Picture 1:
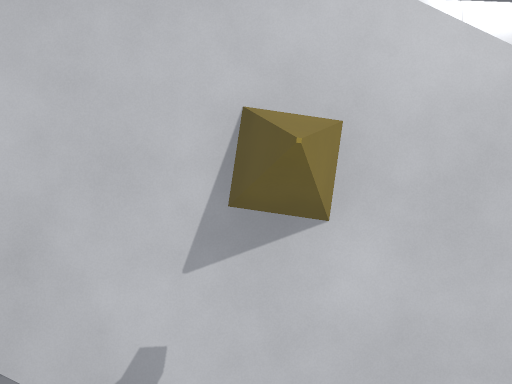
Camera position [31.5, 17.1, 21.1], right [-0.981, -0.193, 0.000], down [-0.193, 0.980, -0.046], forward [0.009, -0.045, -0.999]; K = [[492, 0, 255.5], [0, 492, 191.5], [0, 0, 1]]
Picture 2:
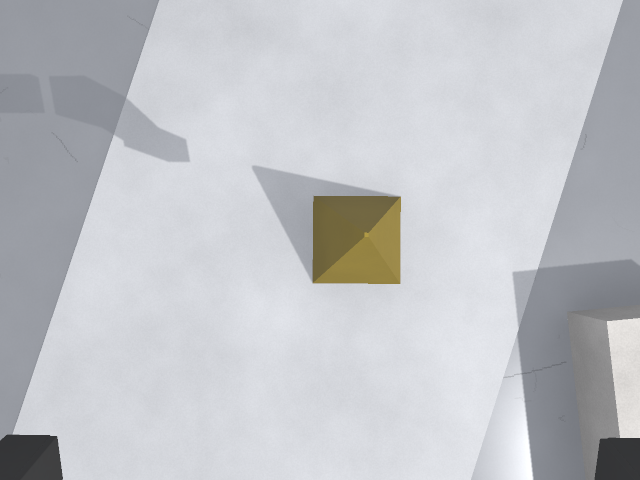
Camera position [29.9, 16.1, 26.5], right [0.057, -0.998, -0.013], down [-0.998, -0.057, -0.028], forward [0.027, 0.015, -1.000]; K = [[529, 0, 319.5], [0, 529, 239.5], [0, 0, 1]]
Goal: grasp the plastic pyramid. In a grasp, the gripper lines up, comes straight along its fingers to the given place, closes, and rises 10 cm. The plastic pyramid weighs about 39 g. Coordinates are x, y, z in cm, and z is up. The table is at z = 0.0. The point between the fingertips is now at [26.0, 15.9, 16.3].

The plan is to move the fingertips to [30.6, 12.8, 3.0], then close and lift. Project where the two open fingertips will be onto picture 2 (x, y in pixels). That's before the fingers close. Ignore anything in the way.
[288, 242] and [518, 242]

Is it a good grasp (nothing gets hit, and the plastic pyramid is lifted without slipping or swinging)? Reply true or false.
true

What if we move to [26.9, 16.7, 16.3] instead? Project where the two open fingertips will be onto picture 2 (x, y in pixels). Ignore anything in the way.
[21, 406] and [554, 408]

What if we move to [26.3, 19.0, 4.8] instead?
[127, 338] and [376, 339]

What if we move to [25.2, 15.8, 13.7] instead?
[118, 448] and [546, 451]

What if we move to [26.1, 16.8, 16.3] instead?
[16, 451] and [550, 453]
